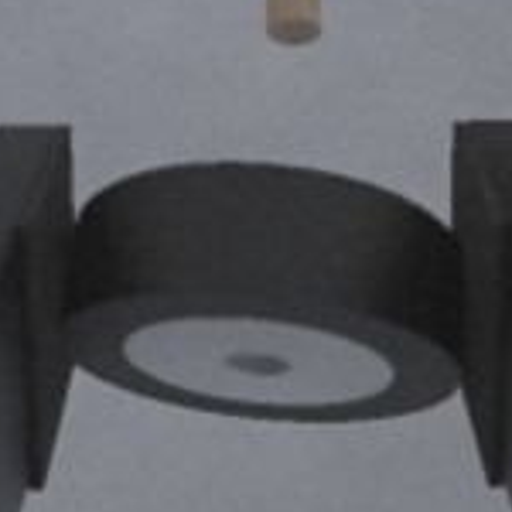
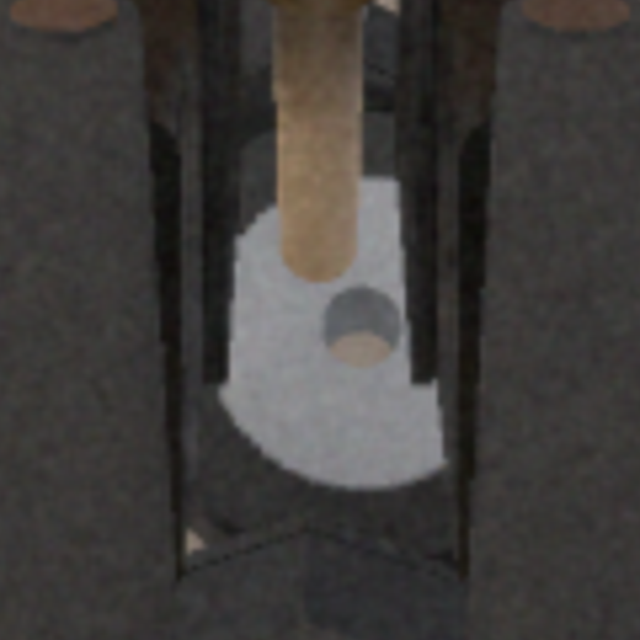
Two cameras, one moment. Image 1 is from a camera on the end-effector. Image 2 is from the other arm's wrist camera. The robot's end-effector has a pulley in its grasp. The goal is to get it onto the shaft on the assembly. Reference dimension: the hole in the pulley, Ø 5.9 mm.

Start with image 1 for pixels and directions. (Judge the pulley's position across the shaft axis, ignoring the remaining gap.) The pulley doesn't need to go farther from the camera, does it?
No, it doesn't.

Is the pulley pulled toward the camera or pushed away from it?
pushed

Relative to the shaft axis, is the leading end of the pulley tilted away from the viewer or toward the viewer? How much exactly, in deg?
0°

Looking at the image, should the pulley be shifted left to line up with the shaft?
No

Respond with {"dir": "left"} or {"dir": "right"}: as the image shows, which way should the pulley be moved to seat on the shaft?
{"dir": "right"}

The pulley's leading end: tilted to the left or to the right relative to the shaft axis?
Right

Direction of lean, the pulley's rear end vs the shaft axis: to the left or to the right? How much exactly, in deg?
7° left

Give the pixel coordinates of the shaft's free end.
(294, 32)

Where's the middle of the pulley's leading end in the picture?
(269, 238)

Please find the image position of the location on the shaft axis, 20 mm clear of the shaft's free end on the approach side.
(301, 234)

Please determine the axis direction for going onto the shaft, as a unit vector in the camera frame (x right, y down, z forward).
[-0.01, -0.83, 0.56]

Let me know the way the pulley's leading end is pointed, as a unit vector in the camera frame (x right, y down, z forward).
[0.10, -0.83, 0.55]

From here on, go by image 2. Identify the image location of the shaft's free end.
(318, 245)

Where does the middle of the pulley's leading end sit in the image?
(362, 326)

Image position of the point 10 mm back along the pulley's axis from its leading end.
(361, 366)

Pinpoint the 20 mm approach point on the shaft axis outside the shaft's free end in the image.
(318, 368)

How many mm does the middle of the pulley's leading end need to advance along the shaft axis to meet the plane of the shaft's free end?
19.0 mm

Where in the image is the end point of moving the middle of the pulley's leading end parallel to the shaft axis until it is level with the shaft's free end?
(365, 207)

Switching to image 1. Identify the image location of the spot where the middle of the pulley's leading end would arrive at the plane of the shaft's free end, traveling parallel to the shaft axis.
(265, 49)

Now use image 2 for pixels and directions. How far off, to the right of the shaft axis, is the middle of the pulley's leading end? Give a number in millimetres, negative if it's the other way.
3.1

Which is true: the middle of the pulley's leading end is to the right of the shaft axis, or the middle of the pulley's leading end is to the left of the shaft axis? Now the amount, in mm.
3.1 mm right
